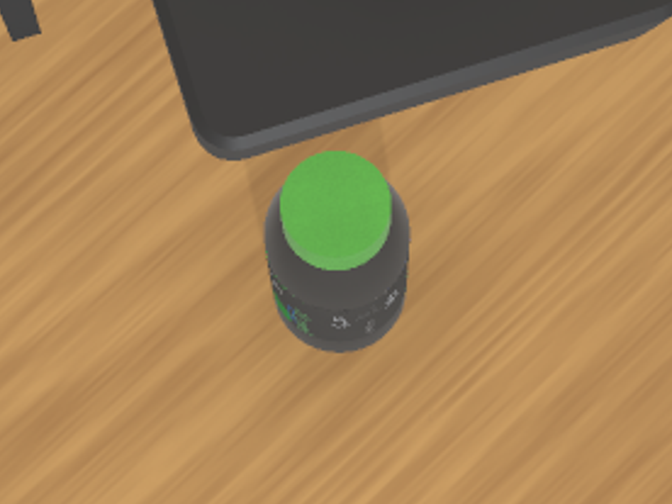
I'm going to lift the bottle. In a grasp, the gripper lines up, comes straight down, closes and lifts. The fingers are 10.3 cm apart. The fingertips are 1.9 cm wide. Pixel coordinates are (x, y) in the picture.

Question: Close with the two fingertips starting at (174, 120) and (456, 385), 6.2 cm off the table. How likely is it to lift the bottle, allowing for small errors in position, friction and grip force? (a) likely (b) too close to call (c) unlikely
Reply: a
